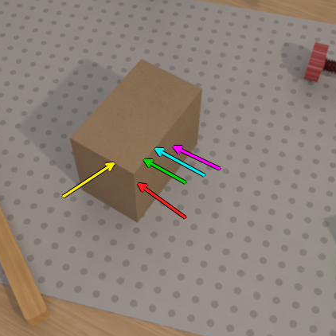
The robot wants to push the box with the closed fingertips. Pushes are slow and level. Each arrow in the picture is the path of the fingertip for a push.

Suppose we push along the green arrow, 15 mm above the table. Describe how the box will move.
It slides along with almost no turn.
